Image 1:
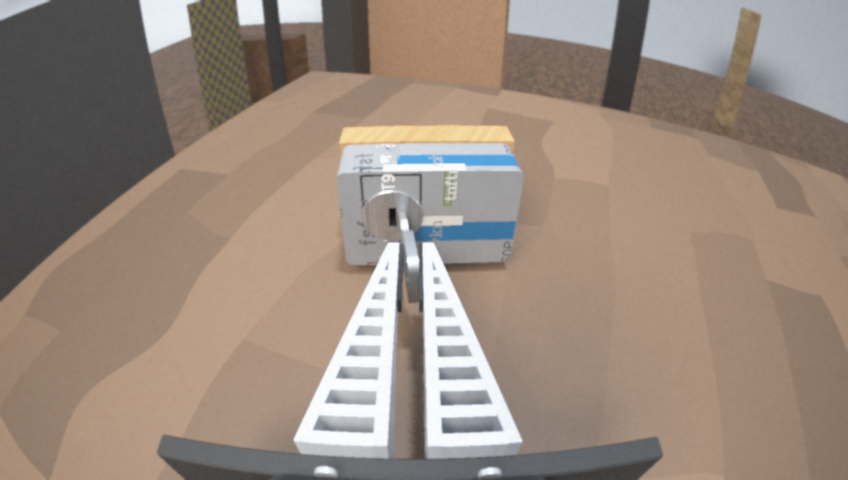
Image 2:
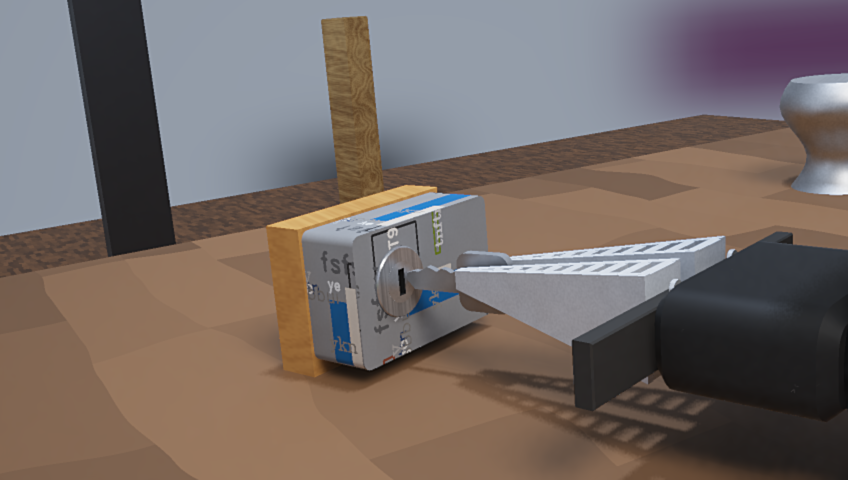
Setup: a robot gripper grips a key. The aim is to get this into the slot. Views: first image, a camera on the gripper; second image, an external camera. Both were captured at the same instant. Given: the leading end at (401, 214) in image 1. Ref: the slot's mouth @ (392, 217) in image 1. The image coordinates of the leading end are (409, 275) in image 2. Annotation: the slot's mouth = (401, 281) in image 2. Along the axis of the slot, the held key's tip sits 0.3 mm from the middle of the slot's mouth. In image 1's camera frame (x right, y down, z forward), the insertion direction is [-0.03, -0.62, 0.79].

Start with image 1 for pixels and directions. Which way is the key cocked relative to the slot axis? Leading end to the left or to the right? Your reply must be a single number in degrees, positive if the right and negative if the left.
-5
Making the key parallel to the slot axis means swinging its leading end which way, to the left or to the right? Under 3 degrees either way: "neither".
Right
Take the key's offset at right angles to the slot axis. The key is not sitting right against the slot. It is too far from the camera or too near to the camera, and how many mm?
Too near to the camera, by 1 mm.
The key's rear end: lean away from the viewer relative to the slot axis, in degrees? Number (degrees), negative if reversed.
-1
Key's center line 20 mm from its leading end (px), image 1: (406, 245)
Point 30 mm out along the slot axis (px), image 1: (391, 267)
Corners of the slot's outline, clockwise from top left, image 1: (388, 207), (396, 207), (396, 226), (389, 226)
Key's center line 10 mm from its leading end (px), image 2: (432, 277)
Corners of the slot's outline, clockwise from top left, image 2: (397, 269), (403, 267), (406, 293), (400, 296)
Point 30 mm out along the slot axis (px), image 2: (470, 291)
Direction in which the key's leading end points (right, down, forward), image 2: [-0.82, -0.05, 0.57]
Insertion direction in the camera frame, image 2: [-0.77, -0.08, 0.64]
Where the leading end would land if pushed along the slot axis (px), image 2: (408, 275)
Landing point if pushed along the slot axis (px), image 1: (401, 214)
